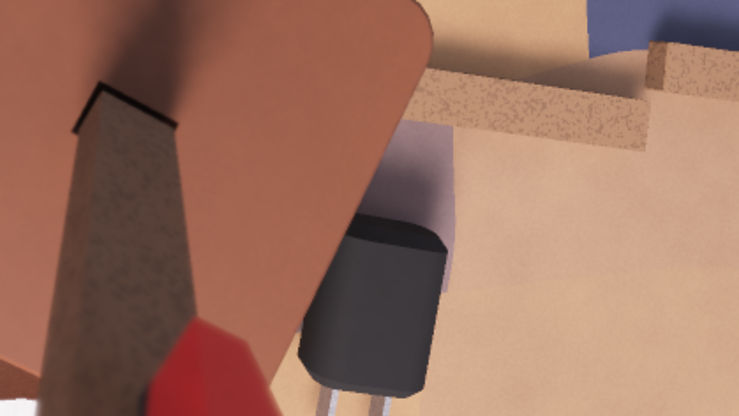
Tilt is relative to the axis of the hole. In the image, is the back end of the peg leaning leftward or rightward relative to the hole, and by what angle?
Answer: Leftward, 8°
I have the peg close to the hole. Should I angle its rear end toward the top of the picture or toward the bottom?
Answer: Top
